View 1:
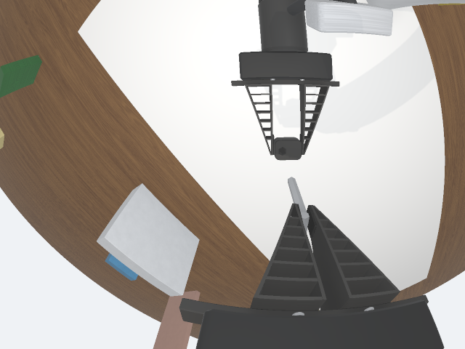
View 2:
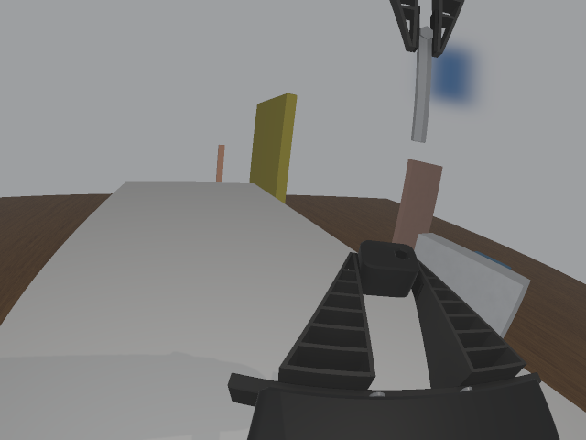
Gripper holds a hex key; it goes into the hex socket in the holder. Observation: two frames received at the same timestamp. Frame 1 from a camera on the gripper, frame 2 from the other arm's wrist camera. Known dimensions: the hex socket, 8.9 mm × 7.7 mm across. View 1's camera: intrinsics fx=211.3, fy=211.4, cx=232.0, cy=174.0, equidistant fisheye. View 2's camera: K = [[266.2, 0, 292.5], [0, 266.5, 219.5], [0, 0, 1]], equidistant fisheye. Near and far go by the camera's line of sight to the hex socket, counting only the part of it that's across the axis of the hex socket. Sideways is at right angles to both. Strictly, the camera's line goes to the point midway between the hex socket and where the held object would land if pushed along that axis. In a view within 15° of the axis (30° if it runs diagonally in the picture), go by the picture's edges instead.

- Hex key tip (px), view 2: [418, 141]
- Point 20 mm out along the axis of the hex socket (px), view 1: [284, 155]
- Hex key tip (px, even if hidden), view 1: [291, 180]
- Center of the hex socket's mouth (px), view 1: [282, 151]
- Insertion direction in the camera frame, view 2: [-0.06, 0.86, 0.51]
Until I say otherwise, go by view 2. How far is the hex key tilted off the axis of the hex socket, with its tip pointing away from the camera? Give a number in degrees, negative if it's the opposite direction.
-8
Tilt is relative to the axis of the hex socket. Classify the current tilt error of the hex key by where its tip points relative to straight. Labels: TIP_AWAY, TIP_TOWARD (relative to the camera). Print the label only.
TIP_TOWARD
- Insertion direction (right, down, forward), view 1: [0.12, -0.32, 0.94]
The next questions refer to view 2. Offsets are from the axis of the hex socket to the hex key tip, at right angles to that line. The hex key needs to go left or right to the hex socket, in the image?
Right
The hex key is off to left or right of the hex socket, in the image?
Left
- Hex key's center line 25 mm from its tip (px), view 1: [295, 194]
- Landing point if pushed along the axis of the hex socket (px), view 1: [284, 163]
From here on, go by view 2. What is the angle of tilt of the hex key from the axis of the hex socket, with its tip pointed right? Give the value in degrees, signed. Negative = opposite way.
5
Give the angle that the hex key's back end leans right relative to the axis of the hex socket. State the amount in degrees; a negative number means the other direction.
-5
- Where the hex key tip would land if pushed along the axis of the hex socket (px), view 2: [393, 238]
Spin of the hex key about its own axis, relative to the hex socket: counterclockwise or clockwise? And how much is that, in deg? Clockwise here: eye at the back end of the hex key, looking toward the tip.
Can't tell exactly from this view: probably between 24 degrees clockwise and 6 degrees counterclockwise. A closer look or another angle would help.
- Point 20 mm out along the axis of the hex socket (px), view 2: [412, 223]
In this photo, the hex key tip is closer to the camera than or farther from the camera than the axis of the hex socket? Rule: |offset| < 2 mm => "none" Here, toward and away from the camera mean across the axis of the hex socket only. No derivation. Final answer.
Farther
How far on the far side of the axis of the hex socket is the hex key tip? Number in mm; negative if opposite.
12.7
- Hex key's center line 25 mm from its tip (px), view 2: [422, 94]
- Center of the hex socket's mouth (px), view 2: [402, 253]
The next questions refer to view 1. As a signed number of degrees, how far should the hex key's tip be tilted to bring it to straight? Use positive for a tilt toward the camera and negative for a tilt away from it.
-9°
